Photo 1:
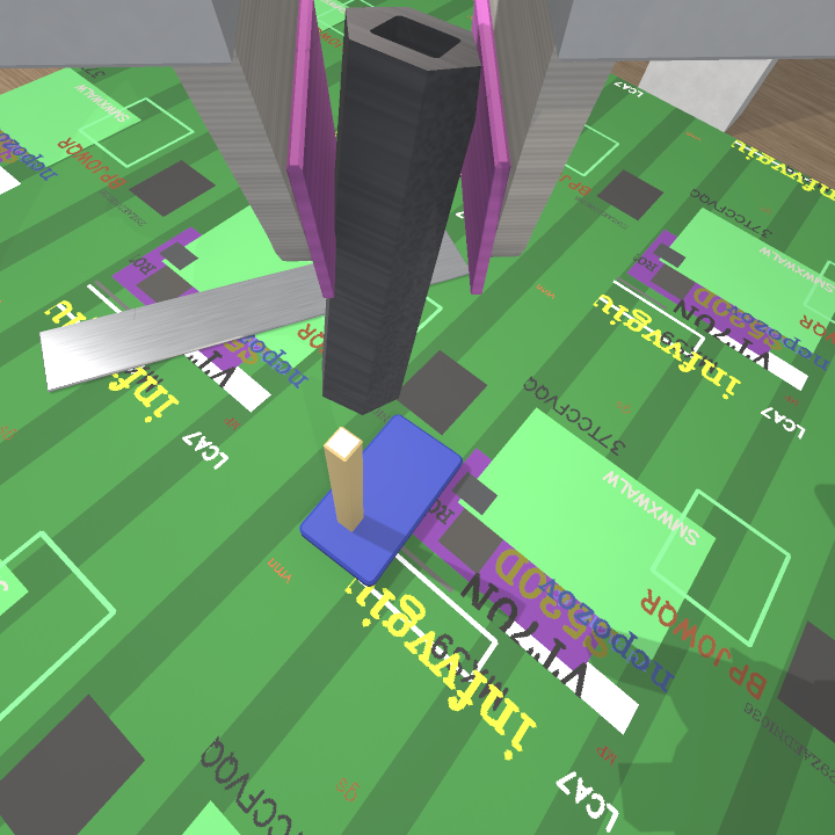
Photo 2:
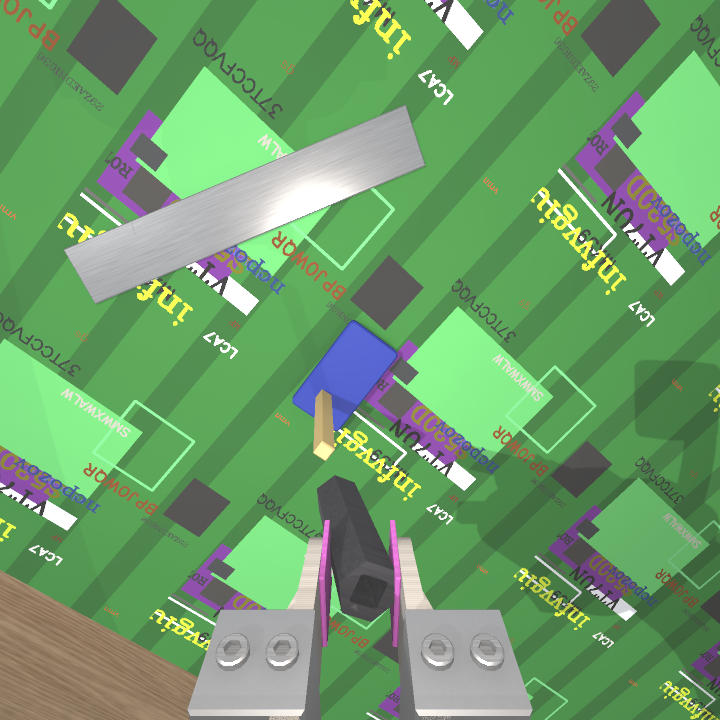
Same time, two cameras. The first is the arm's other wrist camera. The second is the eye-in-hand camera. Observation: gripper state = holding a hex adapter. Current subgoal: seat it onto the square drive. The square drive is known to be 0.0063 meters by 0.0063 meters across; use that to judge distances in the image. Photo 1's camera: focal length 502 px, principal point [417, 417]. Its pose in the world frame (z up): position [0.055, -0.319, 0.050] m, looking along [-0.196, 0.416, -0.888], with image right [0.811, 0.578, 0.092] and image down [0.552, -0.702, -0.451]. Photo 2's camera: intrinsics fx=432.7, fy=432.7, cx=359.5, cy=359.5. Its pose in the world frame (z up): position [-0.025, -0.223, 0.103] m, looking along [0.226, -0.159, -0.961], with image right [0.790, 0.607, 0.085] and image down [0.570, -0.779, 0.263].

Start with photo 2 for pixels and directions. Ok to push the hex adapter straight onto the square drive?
No. Tilt the hex adapter's tail end 6° to the left and 8° further from the camera, pivoting on its leading end. Twist it 11° clockwise, as seen from its tail end. Shift the hex adapter 0.40 cm to the left and 0.14 cm nearer to the camera. Then push it straight on.

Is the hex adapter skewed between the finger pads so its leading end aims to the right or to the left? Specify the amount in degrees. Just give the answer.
left, 11°
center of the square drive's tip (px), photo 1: [343, 442]
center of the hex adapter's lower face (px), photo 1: [359, 381]
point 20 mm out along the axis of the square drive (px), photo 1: [338, 399]
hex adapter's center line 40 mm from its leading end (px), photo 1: [398, 145]
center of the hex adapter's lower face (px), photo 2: [336, 495]
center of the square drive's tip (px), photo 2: [324, 451]
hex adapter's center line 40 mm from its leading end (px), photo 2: [360, 565]
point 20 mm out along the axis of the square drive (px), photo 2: [324, 478]
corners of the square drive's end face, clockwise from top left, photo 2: [322, 443], [333, 450], [325, 460], [314, 453]
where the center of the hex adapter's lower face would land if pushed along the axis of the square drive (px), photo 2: [334, 454]
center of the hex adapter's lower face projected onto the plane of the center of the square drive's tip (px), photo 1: [361, 448]
